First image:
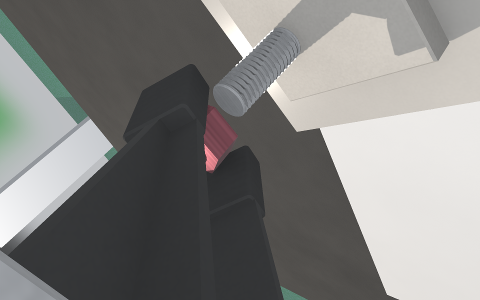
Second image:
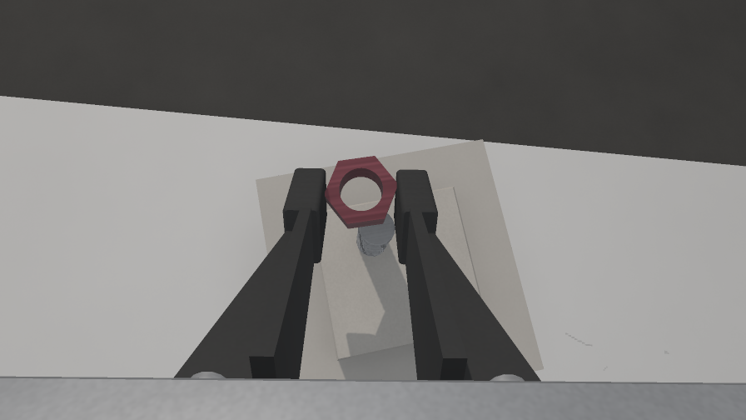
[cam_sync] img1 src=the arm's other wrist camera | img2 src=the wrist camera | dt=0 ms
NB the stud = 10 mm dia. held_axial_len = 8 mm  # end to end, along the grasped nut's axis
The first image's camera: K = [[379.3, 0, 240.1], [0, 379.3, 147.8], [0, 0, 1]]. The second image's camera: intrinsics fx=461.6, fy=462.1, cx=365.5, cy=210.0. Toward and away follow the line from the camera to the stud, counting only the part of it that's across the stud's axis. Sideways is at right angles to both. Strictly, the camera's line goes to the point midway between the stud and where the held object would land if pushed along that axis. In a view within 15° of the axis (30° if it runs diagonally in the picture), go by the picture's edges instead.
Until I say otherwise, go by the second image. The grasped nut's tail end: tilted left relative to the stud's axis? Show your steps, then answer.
Leading end at [361, 196]
10 mm back along its center line: [361, 187]
If it were straight, that would be at [362, 186]
The difference has a component of 1.3 px left
At about 4.12 px/mm, that's 1.3 / 4.12 = 0.3 mm
Its tail end leans asin(0.3 / 10) = 2° that way, so its leading end points right
So: Yes
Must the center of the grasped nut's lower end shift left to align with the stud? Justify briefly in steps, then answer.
Leading end at [361, 196], stud at [377, 227]
Gap along the axis ≈ 3.4 mm
Pushed straight on, it lands at [360, 199]
Its miss has a component of 16.4 px left
Scale that way ≈ 3.71 px/mm
Offset = 16.4 / 3.71 = 4.4 mm
So: No
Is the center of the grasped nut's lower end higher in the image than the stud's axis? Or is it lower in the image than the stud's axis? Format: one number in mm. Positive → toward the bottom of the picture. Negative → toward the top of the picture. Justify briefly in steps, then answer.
Leading end at [361, 196], stud at [377, 227]
Gap along the axis ≈ 3.4 mm
Pushed straight on, it lands at [360, 199]
Its miss has a component of 27.5 px toward the top of the picture
Scale that way ≈ 3.64 px/mm
Offset = 27.5 / 3.64 = 7.6 mm
So: -7.6
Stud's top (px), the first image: [227, 101]
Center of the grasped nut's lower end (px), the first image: [209, 124]
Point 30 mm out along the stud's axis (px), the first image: [138, 192]
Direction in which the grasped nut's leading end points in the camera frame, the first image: [0.56, -0.70, 0.45]
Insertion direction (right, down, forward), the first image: [0.59, -0.67, 0.45]
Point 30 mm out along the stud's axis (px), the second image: [387, 201]
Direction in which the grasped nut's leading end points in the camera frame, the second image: [-0.01, 0.19, 0.98]
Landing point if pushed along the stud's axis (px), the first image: [218, 116]
